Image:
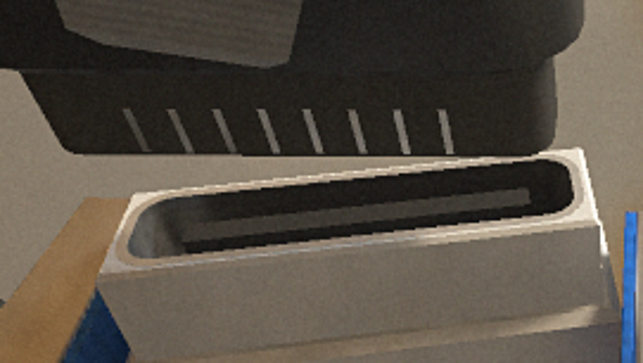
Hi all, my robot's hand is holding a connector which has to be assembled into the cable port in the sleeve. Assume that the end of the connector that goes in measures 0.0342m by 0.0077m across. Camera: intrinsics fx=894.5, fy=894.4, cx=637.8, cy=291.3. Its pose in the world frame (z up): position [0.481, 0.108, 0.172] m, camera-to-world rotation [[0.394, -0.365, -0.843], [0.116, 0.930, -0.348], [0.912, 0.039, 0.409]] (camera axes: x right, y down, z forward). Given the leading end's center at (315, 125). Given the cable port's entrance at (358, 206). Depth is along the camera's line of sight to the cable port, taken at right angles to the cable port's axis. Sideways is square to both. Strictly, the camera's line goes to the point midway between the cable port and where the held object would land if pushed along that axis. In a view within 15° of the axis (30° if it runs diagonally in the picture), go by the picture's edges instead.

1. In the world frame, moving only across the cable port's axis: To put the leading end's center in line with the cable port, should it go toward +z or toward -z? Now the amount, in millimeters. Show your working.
Move to the right ≈ 1.4 mm, along [0.23, -0.23, 0.95]
Move further from the camera ≈ 3.0 mm, along [-0.51, -0.86, -0.08]
z: 1.4 × 0.95 + 3.0 × -0.08 = 1.1 mm
So: 1.1 mm +z
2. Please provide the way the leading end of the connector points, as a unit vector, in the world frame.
[-0.86, 0.39, 0.32]
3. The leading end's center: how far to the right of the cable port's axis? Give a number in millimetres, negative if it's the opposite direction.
-1.4
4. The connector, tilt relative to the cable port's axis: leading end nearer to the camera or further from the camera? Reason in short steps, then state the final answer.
If it were straight, the connector would be seen about 61° from end-on
It's seen about 57° from end-on
Its tail end leans 61 - 57 = 4° nearer to the camera, so its leading end points further from the camera
So: Further
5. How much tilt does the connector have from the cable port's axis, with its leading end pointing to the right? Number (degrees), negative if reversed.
1
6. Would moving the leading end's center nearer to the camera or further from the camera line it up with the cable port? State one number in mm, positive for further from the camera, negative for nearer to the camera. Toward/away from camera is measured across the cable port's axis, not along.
3.0
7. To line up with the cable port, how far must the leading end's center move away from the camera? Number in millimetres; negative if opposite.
3.0
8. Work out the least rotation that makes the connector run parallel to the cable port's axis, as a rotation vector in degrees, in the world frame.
[-2, 0, -4]
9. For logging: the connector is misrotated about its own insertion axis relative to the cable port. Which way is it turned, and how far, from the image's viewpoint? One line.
clockwise 11 degrees
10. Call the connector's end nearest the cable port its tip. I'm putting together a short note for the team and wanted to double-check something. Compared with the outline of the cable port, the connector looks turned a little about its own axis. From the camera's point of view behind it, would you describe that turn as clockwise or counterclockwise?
Clockwise
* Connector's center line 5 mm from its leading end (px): (295, 63)
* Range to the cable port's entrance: 7.6 cm
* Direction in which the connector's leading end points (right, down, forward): [0.00, 0.69, 0.72]
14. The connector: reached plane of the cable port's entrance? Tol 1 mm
No
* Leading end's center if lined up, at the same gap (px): (330, 101)
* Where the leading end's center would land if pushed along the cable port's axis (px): (346, 231)
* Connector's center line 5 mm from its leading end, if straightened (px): (296, 60)
